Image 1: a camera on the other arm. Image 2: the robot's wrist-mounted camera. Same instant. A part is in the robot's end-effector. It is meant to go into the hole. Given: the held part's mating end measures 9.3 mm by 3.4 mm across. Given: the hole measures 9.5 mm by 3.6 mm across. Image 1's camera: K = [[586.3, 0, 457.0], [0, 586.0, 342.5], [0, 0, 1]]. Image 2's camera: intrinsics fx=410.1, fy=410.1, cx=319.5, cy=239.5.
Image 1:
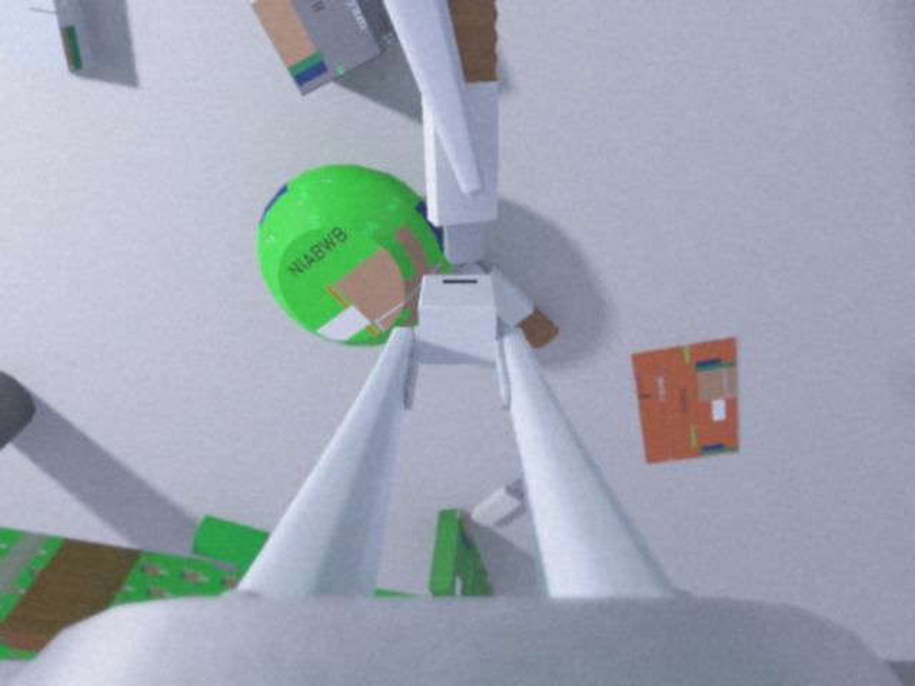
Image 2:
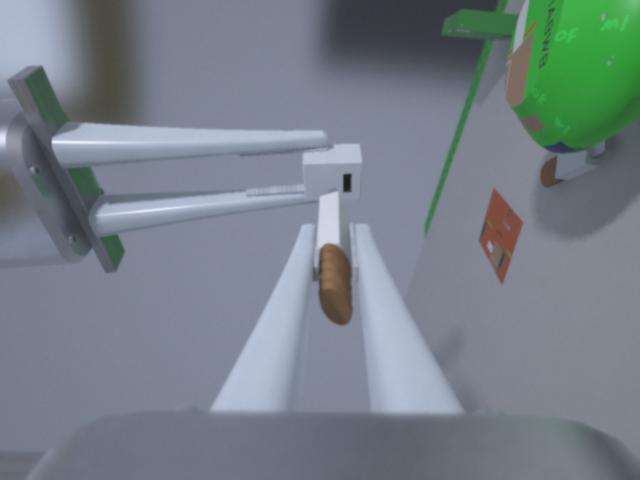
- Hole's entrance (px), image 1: (460, 281)
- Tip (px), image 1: (463, 261)
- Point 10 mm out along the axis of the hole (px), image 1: (460, 245)
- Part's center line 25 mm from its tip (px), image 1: (461, 162)
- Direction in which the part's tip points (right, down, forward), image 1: [0.03, 0.89, 0.45]
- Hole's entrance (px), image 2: (347, 183)
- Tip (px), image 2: (335, 195)
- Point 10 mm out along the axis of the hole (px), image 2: (348, 196)
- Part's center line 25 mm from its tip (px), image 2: (335, 231)
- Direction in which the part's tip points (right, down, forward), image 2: [0.03, -0.62, 0.78]
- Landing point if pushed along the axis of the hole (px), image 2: (334, 185)
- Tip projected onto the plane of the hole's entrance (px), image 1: (463, 288)
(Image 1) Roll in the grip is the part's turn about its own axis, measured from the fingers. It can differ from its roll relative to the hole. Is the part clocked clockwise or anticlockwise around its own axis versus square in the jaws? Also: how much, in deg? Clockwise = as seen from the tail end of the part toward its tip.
Anticlockwise, 18°
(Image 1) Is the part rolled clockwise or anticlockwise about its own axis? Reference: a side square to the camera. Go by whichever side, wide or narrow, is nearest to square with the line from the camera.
Anticlockwise
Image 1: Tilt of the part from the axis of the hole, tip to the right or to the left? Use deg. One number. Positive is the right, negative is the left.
1
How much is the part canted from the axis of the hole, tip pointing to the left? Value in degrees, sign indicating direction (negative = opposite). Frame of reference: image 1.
-1
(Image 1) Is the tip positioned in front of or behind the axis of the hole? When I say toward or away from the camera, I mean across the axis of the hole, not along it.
In front
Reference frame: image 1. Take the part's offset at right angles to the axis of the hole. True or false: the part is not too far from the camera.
True
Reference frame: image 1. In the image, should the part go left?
Yes
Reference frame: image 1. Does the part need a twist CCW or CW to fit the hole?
It needs an 18° twist CW.
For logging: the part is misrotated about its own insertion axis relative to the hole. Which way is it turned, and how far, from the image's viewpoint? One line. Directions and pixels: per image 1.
counterclockwise 18 degrees
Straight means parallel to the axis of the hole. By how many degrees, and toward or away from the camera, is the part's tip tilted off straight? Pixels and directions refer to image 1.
2 degrees, away from the camera.
